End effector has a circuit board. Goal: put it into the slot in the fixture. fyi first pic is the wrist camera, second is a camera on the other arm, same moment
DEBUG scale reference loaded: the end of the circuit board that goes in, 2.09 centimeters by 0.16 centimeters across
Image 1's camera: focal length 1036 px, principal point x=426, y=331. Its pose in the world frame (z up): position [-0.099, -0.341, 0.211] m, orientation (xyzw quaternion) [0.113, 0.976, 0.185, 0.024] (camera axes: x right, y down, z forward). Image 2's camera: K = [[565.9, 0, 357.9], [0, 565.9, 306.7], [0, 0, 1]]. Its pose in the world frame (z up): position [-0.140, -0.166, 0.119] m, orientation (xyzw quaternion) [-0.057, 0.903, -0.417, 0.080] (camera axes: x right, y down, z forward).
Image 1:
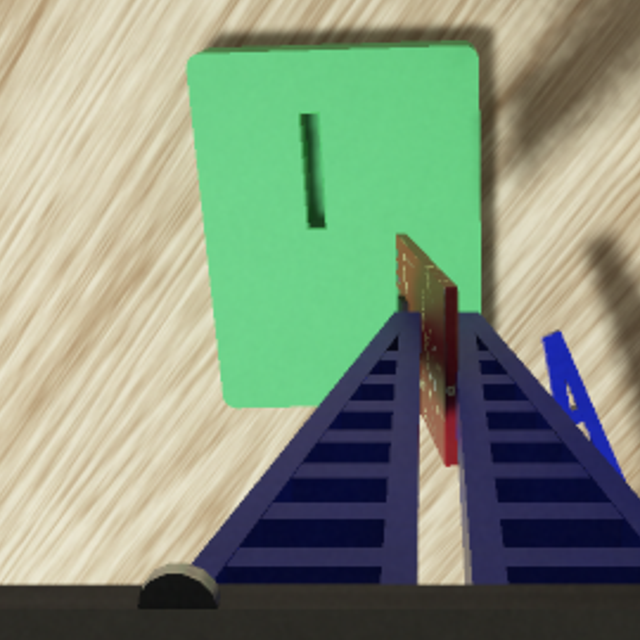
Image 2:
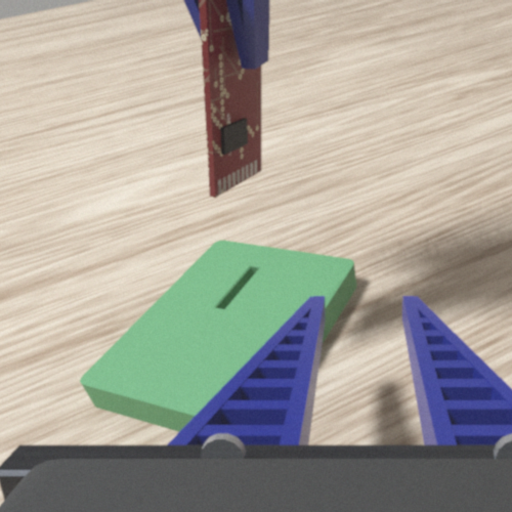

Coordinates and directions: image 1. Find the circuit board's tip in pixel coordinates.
x=401, y=298
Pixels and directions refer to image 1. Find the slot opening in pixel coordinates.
x=313, y=172
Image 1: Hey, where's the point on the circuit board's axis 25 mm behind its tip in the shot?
x=422, y=331
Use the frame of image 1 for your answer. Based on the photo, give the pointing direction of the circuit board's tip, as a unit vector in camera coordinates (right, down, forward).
[-0.14, -0.21, 0.97]
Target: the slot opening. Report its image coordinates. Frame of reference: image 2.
x=238, y=286
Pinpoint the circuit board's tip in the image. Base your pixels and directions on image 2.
x=236, y=183
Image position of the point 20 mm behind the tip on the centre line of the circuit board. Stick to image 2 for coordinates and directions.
x=234, y=102
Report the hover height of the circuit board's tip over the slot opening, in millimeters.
44.8
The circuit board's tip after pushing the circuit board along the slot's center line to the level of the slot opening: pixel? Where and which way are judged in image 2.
x=271, y=316
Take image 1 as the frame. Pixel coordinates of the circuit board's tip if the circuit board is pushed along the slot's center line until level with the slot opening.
x=407, y=223
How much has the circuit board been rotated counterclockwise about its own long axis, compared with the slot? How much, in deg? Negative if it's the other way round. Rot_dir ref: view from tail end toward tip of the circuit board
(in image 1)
-2
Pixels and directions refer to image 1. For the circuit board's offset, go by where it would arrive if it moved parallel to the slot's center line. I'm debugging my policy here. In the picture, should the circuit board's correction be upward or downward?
Upward
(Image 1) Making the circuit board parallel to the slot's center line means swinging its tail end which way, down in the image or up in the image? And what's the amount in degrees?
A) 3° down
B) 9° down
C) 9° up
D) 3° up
B
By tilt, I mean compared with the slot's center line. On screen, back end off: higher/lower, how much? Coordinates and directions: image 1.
Higher, 9°
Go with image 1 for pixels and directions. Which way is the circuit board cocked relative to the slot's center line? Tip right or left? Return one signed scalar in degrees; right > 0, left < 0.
-8
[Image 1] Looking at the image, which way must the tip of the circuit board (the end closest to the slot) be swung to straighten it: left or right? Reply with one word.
right
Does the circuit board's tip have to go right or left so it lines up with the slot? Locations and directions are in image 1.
left
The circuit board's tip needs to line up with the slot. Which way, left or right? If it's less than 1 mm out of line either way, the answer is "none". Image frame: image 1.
left
